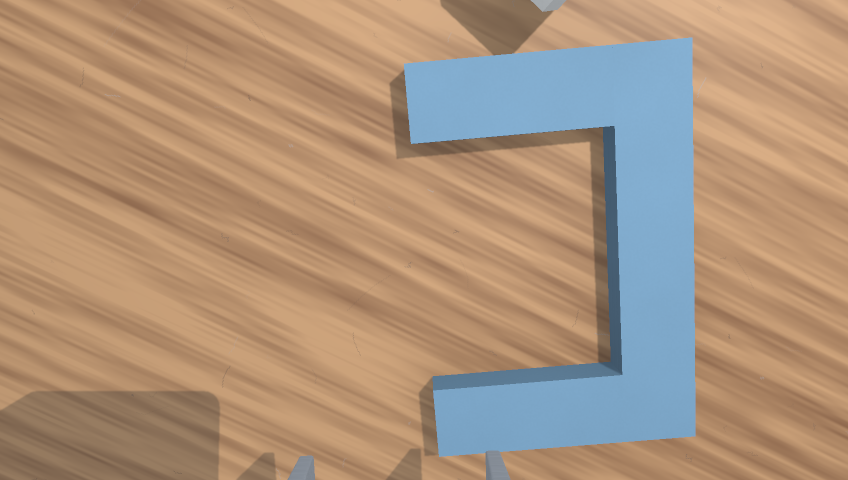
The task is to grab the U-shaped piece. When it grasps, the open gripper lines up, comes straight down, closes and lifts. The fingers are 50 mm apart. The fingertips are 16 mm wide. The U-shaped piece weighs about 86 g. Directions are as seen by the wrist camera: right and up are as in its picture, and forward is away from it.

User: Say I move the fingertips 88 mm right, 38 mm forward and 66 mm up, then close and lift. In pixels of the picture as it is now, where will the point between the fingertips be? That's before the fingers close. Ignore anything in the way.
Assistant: (649, 251)

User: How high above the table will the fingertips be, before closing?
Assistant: 8 mm

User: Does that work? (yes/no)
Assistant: yes
